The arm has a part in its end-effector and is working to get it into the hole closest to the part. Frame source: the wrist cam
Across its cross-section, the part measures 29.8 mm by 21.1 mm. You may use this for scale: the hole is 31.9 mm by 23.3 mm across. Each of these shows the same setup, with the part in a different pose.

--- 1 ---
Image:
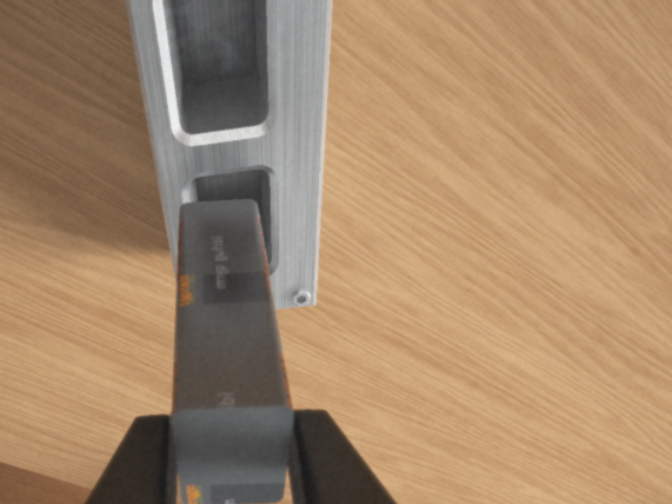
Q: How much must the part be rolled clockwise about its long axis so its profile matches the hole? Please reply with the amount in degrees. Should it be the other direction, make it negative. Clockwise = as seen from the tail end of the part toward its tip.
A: -4
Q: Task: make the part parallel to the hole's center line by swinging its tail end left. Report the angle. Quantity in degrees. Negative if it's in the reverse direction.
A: 0
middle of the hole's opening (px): (232,229)
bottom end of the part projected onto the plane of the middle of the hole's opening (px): (218,230)

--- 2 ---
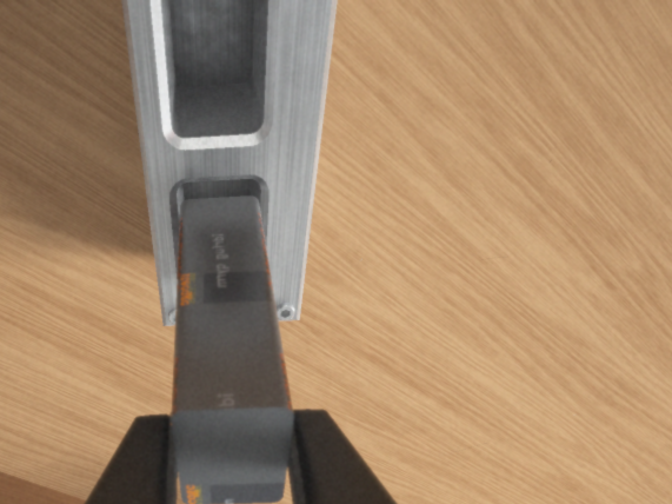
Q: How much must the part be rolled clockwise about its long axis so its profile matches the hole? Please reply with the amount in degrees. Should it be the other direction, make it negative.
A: 0
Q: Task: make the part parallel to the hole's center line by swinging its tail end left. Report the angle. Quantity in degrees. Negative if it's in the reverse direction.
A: 0
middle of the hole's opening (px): (219,238)
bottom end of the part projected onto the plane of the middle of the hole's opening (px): (219,238)

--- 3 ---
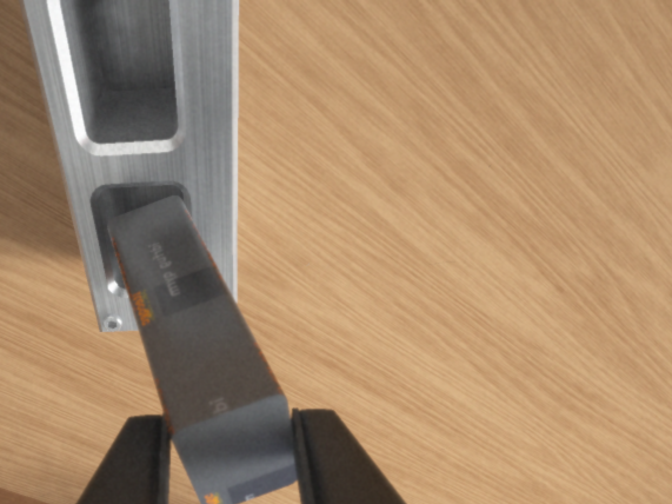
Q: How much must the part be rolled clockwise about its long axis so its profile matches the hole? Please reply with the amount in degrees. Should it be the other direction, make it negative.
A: 11
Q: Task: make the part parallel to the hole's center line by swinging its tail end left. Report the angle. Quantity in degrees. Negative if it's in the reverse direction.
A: 15
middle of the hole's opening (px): (146,244)
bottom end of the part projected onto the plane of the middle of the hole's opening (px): (159,246)

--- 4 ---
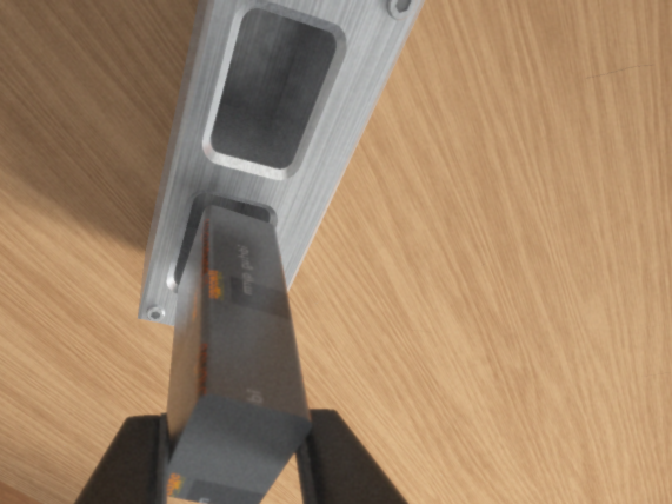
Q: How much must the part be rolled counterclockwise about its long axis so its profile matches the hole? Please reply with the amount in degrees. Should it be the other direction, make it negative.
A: 3
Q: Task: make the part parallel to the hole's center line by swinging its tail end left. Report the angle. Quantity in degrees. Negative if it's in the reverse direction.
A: -1
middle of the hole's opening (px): (219,252)
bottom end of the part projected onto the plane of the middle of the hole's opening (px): (223,245)
